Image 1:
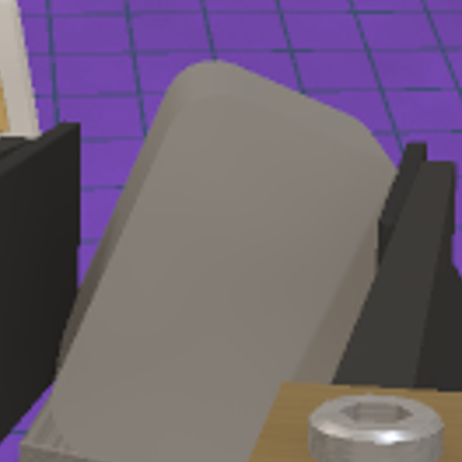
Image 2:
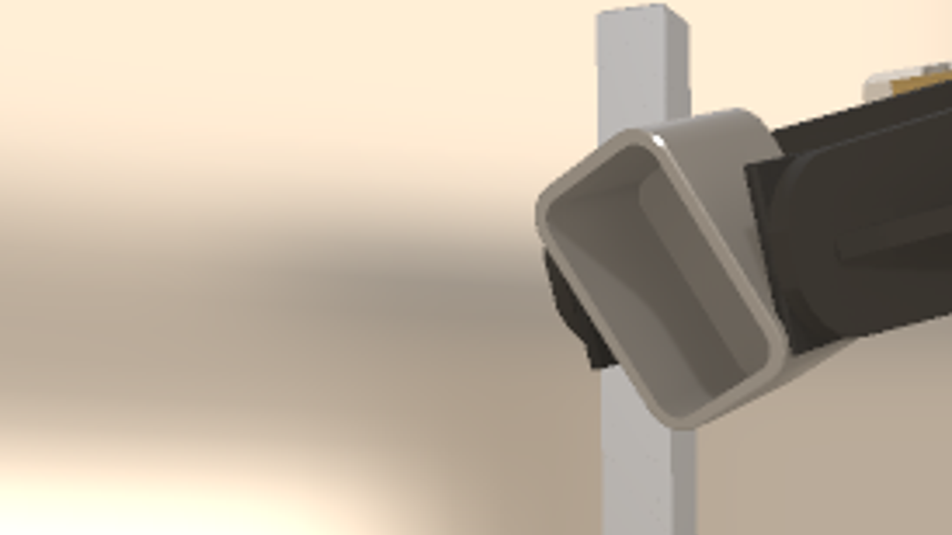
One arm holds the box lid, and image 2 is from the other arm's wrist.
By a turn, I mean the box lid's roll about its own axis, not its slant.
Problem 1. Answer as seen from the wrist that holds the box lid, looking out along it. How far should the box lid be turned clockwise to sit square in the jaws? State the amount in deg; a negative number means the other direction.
-22
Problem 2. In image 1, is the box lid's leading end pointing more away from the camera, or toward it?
Away
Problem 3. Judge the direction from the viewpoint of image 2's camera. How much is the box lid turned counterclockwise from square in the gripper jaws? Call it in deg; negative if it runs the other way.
22
